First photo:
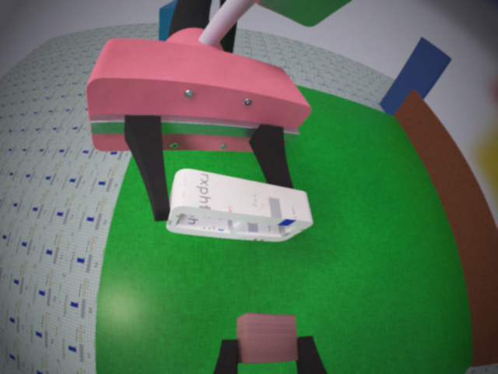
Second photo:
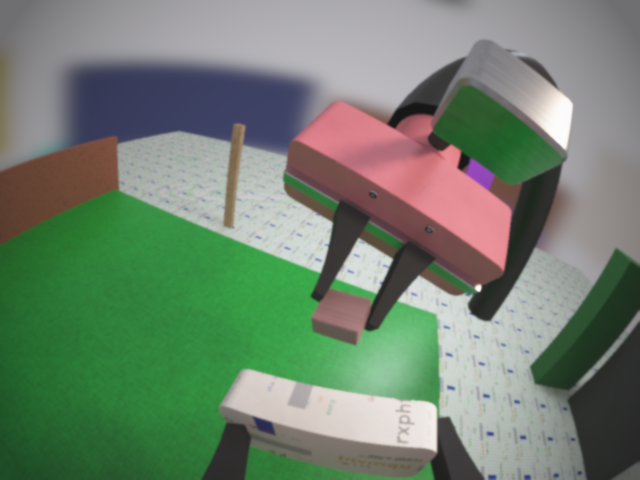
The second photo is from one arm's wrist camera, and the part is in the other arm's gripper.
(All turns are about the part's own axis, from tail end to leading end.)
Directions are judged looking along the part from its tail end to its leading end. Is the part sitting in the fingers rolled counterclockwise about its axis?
no

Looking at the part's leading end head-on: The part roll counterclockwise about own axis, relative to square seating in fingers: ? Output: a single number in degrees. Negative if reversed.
+25

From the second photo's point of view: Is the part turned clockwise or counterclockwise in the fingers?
counterclockwise
